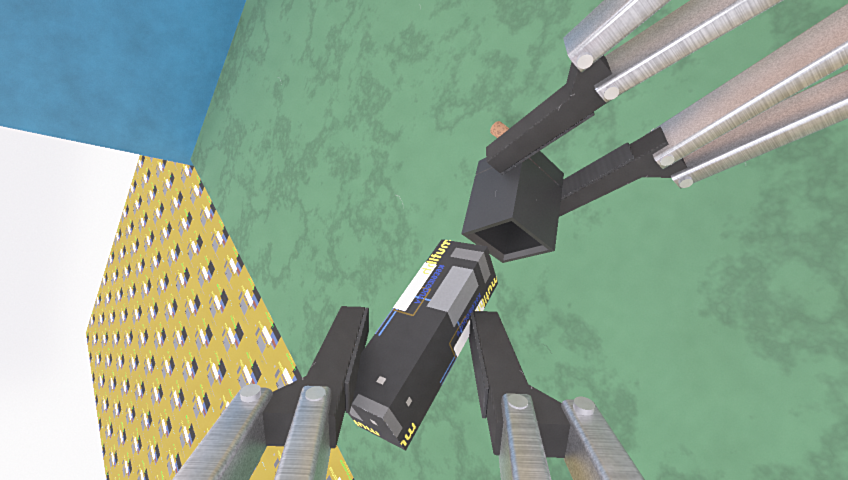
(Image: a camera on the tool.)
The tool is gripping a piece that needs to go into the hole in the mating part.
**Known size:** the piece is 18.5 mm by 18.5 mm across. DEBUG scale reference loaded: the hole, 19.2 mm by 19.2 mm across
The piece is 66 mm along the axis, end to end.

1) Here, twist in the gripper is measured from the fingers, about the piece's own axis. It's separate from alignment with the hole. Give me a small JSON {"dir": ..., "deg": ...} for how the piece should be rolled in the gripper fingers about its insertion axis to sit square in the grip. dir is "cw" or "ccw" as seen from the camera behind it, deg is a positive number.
{"dir": "cw", "deg": 22}
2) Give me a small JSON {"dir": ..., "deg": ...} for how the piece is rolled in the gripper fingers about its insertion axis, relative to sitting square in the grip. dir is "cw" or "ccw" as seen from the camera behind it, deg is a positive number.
{"dir": "ccw", "deg": 22}
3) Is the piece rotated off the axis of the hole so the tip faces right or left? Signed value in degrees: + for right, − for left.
15
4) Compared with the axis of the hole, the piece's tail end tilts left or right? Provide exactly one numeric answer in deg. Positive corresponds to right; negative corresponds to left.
-15
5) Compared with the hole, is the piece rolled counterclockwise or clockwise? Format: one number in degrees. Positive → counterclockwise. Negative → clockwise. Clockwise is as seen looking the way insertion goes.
-24
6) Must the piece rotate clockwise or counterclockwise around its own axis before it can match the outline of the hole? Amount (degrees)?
counterclockwise, 24°
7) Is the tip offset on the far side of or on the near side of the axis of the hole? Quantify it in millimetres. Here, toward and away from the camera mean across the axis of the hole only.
near side, 8 mm
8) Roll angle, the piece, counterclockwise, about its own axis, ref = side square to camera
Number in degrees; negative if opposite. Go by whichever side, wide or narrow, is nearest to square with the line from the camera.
35
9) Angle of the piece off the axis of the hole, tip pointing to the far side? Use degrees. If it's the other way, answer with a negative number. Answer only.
11
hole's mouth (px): (507, 242)
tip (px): (469, 261)
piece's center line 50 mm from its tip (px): (398, 376)
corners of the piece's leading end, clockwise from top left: (441, 239), (487, 246), (498, 283), (454, 274)
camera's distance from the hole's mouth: 17.5 cm
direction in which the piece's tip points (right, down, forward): [0.50, -0.66, 0.56]
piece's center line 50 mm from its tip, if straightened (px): (439, 401)
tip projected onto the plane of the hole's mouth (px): (477, 226)
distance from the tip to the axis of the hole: 14 mm
